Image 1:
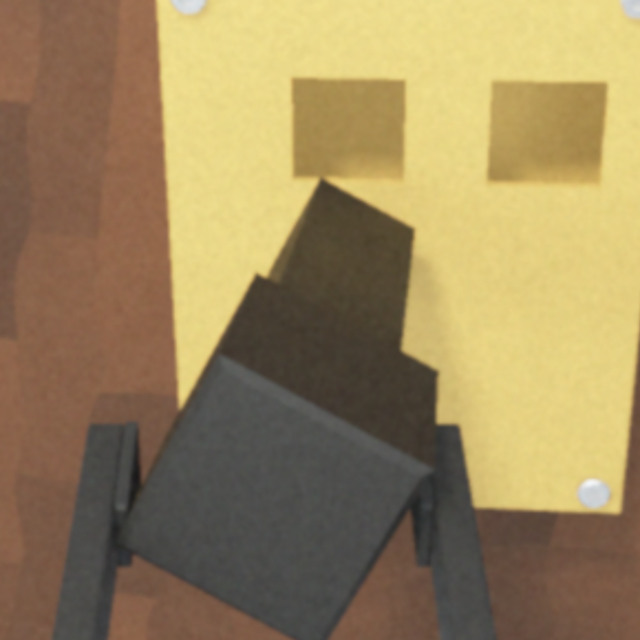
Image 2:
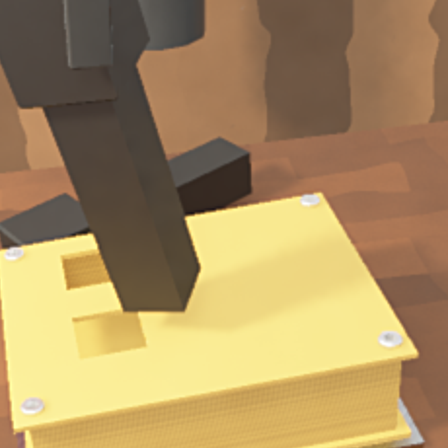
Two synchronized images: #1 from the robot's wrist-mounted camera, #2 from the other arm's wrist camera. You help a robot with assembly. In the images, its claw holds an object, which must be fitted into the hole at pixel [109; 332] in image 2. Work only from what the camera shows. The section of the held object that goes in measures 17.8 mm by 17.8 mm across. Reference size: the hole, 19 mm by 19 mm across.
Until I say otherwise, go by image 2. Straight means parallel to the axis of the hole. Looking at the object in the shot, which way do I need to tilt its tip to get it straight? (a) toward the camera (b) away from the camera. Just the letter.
a
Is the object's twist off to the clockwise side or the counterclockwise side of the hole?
clockwise
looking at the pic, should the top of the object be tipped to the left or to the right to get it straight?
right
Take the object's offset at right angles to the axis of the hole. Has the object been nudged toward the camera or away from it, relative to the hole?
Away from it
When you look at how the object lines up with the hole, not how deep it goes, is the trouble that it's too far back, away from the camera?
Yes
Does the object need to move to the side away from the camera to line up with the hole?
No
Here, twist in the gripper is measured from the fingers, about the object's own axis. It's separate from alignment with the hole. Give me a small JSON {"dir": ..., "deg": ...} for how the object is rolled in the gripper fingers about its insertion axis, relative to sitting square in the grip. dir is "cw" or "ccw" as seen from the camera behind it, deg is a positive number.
{"dir": "cw", "deg": 28}
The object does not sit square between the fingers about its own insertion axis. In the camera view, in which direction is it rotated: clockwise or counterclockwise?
Clockwise
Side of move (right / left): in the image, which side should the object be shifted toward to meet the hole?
Left
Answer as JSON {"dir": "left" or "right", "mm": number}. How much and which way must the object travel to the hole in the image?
{"dir": "left", "mm": 16.4}
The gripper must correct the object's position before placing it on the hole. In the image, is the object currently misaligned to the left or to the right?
To the right
